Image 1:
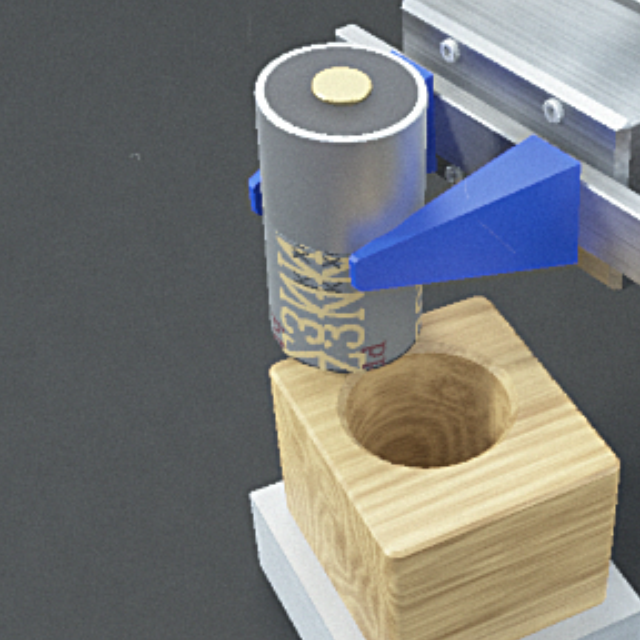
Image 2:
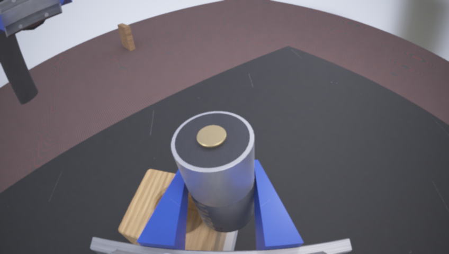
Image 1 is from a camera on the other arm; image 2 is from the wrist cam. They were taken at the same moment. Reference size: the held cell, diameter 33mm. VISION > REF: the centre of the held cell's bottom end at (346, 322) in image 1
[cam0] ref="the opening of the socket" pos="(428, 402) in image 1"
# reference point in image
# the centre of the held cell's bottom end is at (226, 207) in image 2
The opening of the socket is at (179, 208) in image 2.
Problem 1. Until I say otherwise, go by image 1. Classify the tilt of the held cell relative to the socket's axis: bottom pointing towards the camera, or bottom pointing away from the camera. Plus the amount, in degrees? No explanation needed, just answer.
away, 1°

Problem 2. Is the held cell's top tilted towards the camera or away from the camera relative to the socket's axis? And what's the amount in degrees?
towards, 1°

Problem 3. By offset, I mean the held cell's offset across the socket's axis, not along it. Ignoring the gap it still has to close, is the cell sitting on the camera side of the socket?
No

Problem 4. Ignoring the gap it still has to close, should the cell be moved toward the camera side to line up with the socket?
Yes

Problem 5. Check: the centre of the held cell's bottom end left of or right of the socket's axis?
left

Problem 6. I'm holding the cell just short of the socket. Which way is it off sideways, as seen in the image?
Left.
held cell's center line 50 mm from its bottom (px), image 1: (342, 136)
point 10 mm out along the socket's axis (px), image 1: (427, 368)
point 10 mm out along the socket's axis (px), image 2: (175, 200)
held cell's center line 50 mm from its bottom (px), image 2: (215, 155)
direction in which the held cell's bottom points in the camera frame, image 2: [0.10, 0.73, 0.67]
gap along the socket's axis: 2.0 mm
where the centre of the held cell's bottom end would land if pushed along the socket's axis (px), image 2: (226, 209)
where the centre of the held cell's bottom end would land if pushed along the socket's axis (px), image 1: (347, 328)

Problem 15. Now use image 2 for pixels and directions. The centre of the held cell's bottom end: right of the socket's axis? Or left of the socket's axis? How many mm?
right, 28.0 mm

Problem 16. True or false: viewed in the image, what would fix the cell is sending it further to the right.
False
